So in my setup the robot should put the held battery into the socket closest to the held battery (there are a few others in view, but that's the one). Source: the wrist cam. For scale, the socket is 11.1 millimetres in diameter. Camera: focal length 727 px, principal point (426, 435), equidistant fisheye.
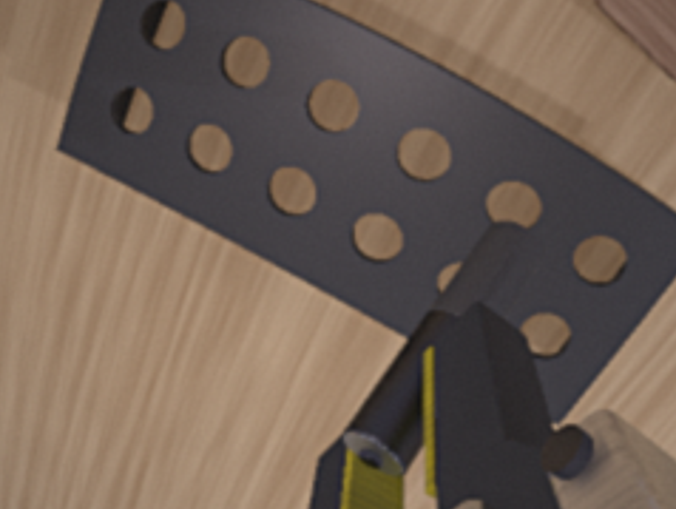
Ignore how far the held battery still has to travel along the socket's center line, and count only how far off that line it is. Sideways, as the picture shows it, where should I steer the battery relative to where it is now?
Further left

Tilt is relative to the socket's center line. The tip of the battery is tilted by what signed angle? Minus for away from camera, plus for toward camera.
+29.7°

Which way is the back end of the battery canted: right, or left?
It's canted left.

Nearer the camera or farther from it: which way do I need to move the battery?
Farther from it.

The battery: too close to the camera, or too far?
Too close
